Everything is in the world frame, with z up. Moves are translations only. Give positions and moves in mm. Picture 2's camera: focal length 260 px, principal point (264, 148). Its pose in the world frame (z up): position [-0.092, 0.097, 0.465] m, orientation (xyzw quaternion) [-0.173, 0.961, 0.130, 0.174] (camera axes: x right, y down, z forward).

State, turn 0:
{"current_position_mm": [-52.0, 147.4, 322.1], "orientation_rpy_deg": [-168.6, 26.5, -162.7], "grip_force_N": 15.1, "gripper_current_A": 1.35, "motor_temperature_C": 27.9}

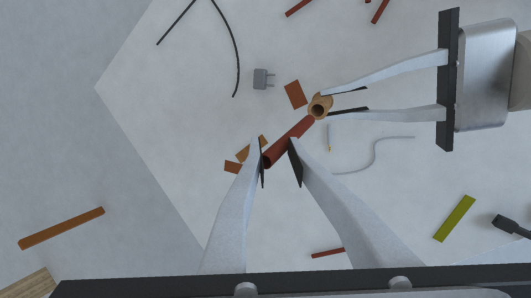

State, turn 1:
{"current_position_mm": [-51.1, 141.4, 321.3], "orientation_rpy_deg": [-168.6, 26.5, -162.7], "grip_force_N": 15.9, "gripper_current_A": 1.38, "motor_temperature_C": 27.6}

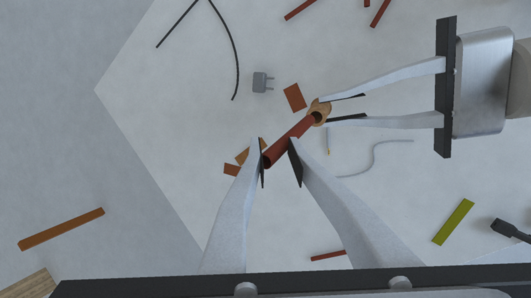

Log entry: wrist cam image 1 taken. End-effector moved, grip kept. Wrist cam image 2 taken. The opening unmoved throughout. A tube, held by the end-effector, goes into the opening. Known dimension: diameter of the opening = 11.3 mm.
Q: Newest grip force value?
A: 15.9 N
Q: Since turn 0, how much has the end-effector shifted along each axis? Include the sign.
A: [0.9, -6.0, -0.8]
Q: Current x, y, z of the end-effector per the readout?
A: [-51.1, 141.4, 321.3]
